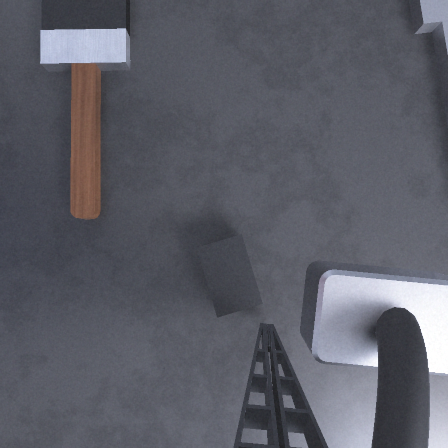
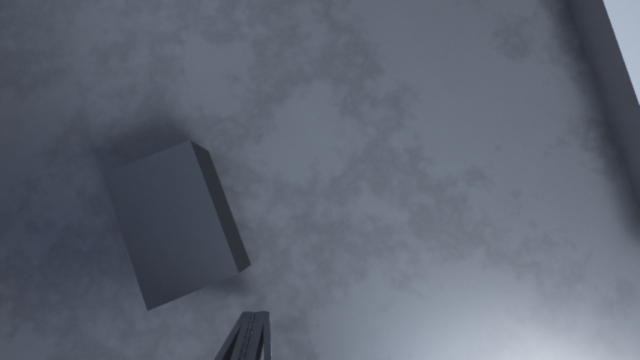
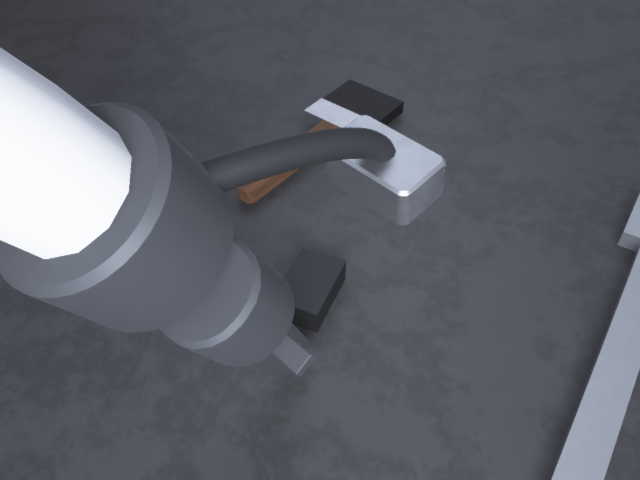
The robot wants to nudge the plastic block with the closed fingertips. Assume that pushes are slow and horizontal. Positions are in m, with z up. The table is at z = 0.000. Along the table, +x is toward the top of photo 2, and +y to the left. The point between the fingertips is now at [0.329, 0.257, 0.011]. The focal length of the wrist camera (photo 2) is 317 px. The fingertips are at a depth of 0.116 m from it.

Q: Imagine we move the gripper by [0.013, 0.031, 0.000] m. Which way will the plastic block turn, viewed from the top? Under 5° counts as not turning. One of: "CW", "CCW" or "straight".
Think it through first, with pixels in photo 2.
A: The push goes from [256, 316] to [174, 281].
In photo 2, it goes mostly left.
The center of mass is at [181, 222].
The push's line passes below the center of mass.
Pushing left, below the center of mass, turns it clockwise.
Answer: CW
